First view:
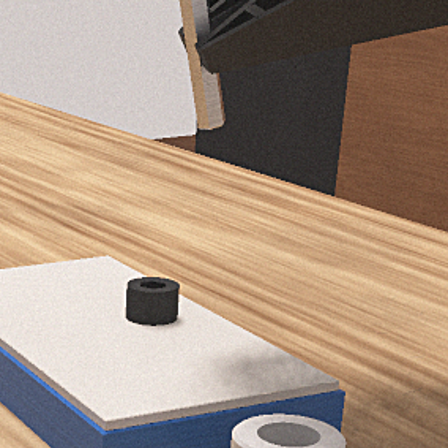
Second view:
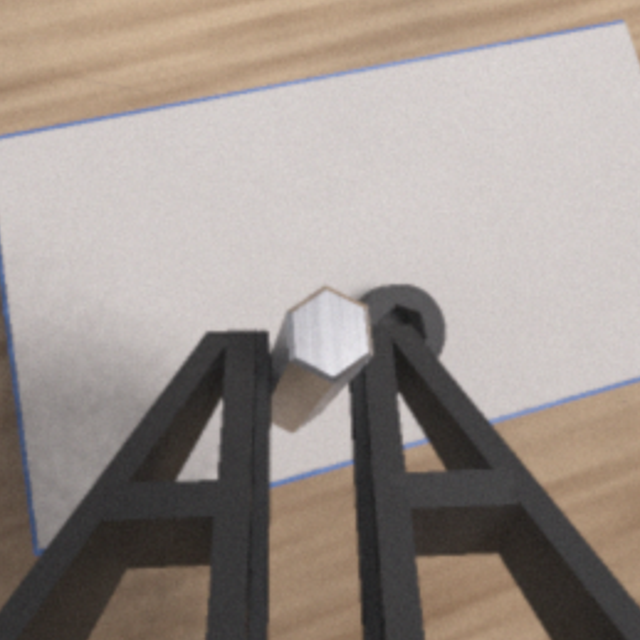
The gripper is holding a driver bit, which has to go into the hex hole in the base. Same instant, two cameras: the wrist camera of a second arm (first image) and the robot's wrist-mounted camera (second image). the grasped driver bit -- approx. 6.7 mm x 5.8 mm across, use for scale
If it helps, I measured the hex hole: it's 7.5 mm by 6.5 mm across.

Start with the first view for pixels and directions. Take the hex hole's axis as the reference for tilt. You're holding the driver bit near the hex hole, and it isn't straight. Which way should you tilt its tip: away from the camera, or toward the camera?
toward
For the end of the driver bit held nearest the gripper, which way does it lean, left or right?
left
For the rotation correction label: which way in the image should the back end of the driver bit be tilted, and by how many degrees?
Right, 12°
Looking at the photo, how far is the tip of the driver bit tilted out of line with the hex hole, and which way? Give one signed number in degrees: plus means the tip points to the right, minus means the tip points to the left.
12°
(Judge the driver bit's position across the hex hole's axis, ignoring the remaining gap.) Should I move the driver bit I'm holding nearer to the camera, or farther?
I should move it farther.
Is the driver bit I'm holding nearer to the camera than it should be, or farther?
It's nearer than it should be.
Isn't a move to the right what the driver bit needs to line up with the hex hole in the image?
No
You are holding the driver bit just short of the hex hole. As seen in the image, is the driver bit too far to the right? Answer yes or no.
Yes
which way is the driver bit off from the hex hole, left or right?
right
